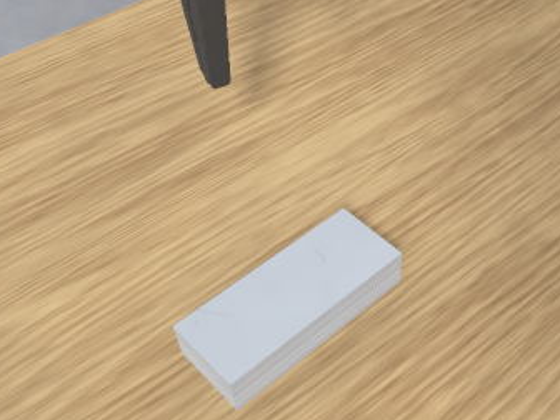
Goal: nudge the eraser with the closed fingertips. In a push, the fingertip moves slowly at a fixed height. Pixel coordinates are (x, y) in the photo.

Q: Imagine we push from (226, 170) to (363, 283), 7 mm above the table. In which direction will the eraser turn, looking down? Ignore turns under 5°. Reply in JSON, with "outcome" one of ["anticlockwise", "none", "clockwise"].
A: {"outcome": "clockwise"}
